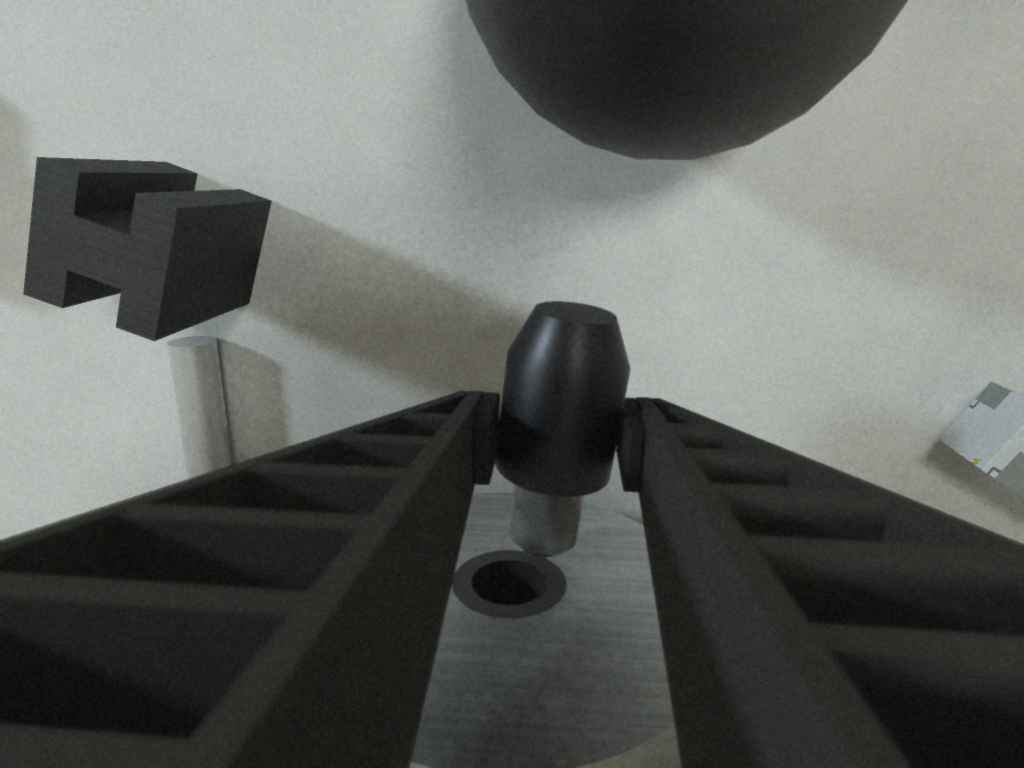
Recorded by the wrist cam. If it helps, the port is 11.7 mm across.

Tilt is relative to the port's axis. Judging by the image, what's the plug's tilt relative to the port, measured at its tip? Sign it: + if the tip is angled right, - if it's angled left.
-6°
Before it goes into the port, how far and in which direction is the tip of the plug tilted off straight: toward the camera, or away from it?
3° away from the camera
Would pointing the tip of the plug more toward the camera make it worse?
No
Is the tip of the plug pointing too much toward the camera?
No
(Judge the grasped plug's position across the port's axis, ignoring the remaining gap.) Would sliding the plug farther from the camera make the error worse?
Yes
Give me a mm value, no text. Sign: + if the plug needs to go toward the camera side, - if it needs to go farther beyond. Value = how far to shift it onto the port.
6.4
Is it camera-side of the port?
No.
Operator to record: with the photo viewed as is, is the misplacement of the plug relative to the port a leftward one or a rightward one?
Rightward
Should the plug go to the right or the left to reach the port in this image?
The left
